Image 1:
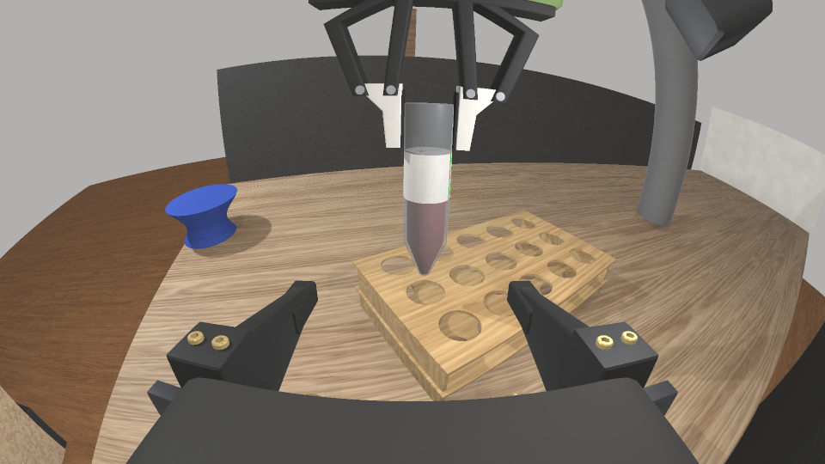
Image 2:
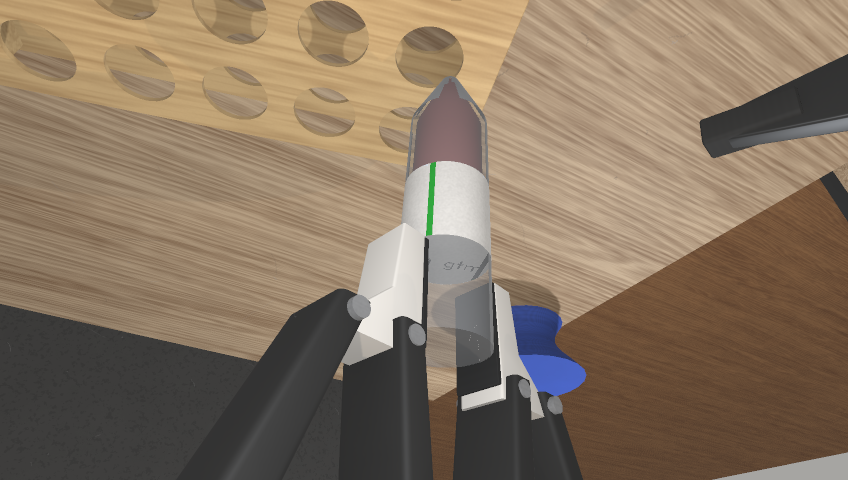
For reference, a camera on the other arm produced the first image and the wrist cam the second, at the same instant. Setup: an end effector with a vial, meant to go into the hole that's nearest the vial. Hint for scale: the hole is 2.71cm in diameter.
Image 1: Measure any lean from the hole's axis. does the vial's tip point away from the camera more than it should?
no

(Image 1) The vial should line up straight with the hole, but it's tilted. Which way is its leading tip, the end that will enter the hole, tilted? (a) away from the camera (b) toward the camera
b

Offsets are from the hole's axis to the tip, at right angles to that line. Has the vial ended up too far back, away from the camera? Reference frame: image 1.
No

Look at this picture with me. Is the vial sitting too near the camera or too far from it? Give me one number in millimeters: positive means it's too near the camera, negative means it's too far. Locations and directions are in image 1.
+8.7 mm

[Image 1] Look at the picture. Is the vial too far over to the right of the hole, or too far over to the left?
left

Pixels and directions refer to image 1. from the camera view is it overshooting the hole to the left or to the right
to the left
